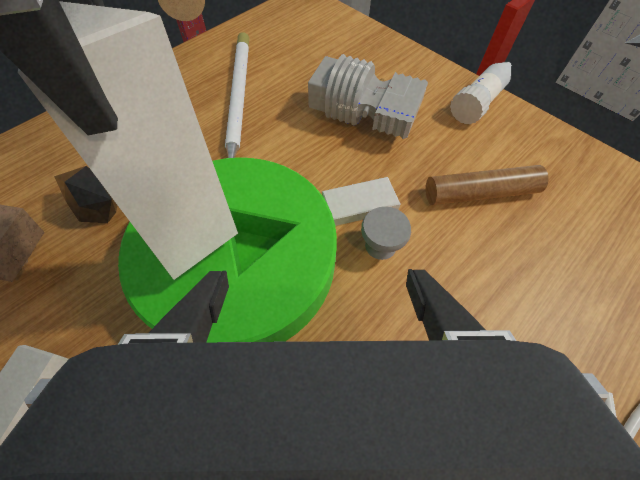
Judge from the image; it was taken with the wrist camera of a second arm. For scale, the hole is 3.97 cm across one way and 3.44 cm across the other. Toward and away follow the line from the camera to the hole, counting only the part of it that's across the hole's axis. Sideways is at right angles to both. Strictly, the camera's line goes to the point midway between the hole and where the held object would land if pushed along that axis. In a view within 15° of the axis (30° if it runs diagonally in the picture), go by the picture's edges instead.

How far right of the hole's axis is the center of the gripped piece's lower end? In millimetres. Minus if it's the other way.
-27
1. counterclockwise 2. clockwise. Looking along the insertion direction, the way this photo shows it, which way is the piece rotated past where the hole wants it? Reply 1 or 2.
2
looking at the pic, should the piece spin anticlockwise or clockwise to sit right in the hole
anticlockwise
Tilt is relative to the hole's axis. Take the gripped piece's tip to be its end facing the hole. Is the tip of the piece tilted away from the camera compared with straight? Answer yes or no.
no
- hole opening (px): (253, 234)
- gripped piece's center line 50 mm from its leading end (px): (153, 166)
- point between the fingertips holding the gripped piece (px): (106, 90)
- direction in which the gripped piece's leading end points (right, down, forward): [0.02, 0.56, 0.83]
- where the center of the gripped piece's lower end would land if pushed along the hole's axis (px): (200, 251)
